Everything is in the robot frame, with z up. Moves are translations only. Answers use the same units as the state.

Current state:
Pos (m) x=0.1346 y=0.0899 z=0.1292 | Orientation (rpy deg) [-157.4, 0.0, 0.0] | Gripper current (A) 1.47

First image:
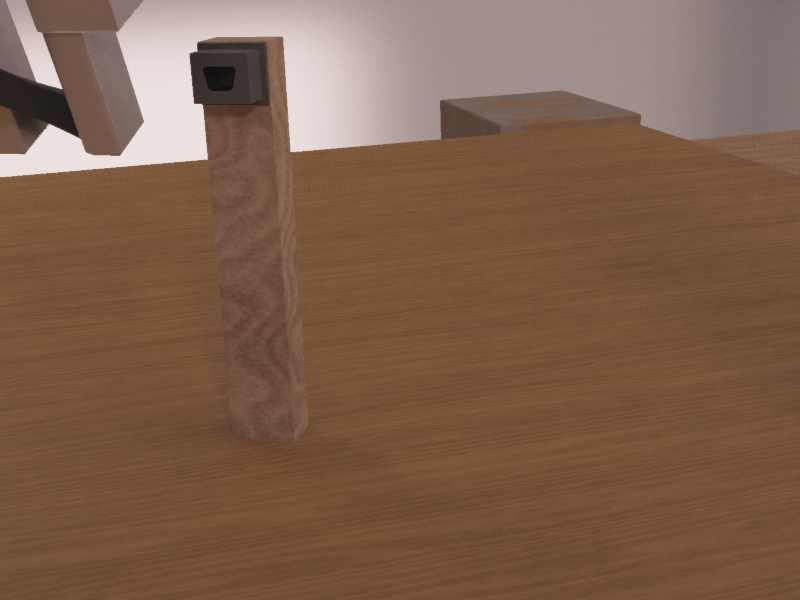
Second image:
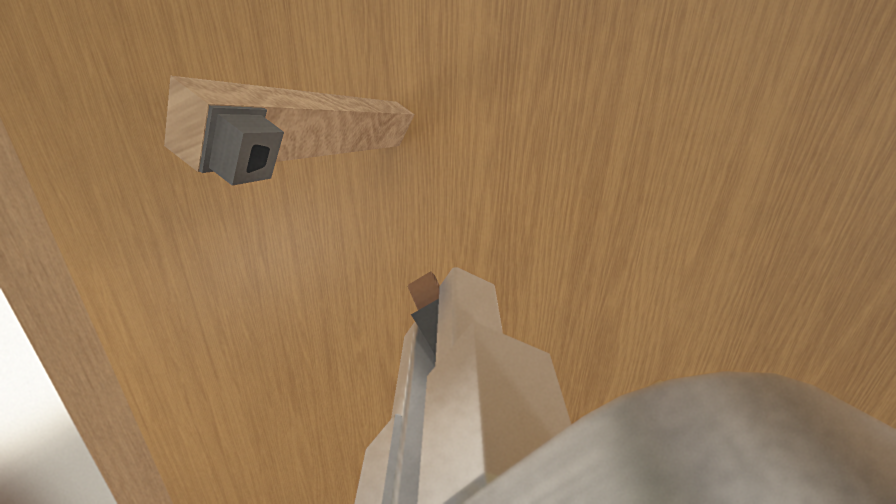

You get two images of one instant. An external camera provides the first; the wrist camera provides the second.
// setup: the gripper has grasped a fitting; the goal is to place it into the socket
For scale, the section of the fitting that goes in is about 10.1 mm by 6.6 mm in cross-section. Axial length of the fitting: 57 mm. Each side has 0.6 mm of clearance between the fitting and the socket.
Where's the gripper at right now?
x=0.1346 y=0.0899 z=0.1292
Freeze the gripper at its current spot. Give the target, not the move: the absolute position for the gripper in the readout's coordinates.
x=0.1346 y=0.0899 z=0.1292
